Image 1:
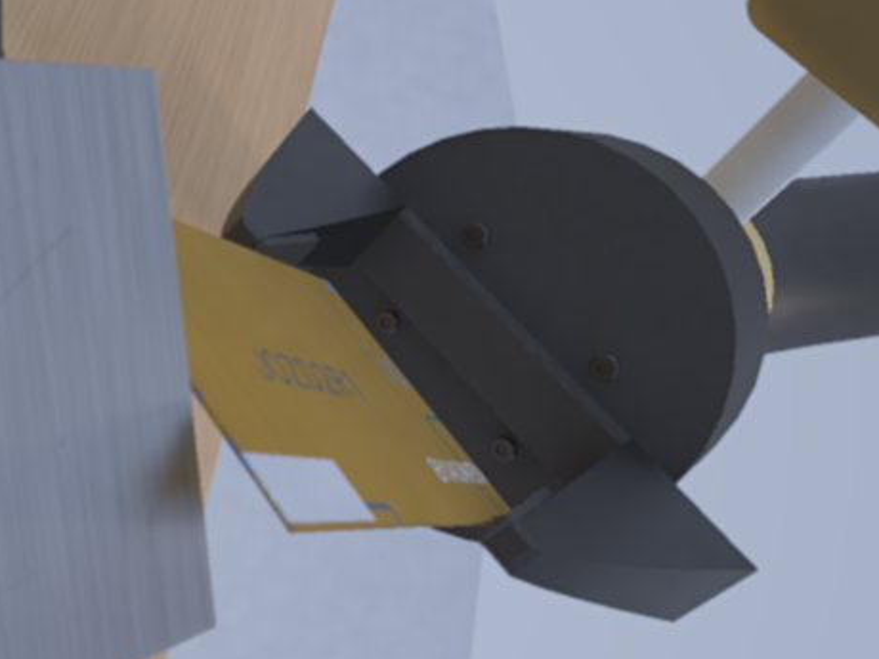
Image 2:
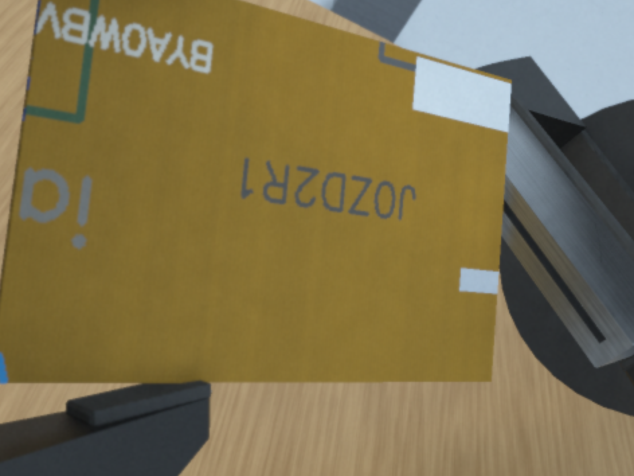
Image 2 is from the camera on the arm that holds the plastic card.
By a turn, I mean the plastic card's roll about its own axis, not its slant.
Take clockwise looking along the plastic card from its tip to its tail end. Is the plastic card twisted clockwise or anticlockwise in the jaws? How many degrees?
Clockwise, 2 degrees
